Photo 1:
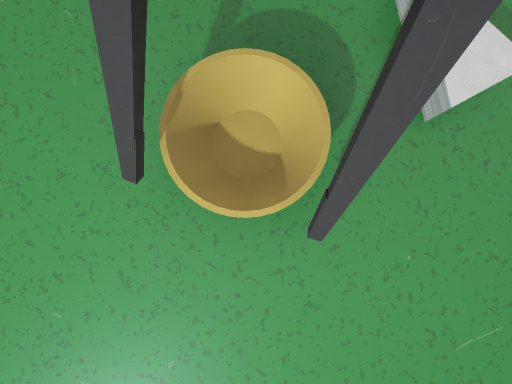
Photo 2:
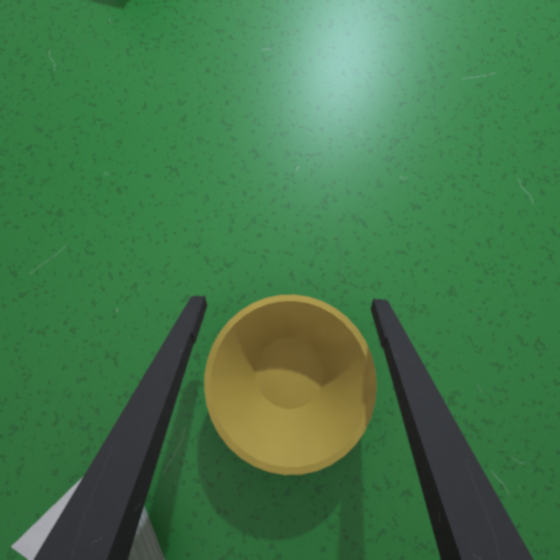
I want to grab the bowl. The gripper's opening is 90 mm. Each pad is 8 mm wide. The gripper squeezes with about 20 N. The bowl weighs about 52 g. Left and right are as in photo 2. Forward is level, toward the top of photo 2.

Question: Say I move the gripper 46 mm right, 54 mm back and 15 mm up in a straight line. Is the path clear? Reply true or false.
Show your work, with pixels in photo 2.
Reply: Path of the gripper's tip: (288, 301) to (388, 416)
Height above the table: 36 mm to 52 mm
Nothing is in the way.
Answer: true
